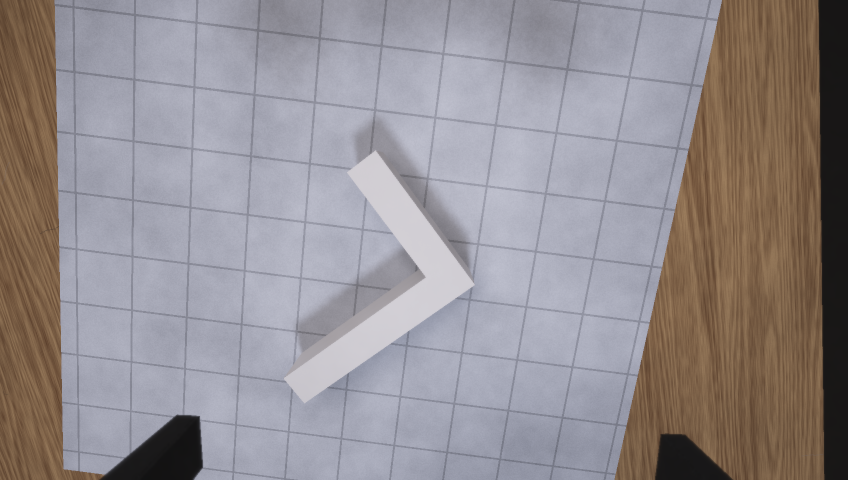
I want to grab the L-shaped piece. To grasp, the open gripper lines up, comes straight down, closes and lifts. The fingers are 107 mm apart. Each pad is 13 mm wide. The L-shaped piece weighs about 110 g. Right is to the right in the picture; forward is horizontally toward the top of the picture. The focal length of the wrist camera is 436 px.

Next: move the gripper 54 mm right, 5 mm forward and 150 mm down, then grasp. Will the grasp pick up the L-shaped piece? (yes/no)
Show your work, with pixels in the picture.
Open fingertips: (432, 271) and (621, 277)
Their height above the table: 21 mm
Way in: a finger hits the L-shaped piece at (431, 288).
Answer: no
